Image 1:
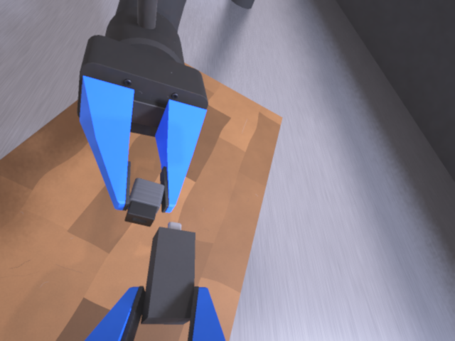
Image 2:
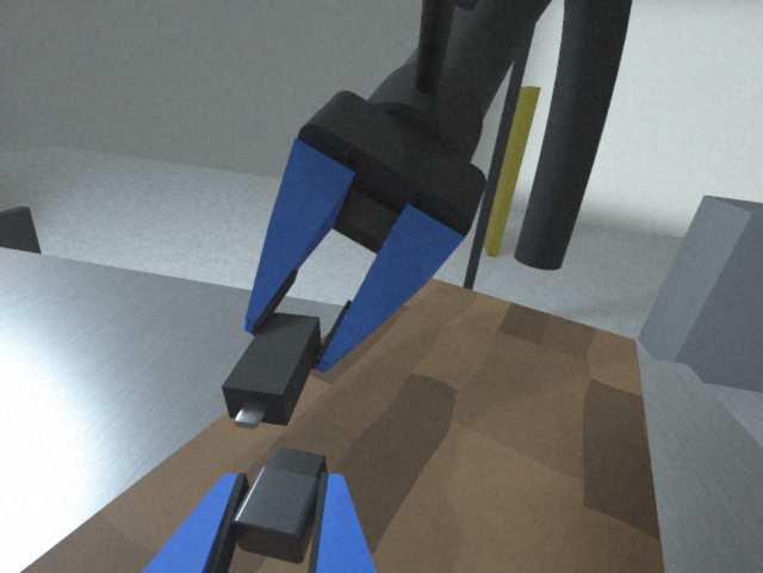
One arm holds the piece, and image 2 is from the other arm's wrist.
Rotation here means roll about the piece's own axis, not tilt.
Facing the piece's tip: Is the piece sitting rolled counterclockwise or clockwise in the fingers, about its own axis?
Counterclockwise

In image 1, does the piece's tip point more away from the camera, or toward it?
Away
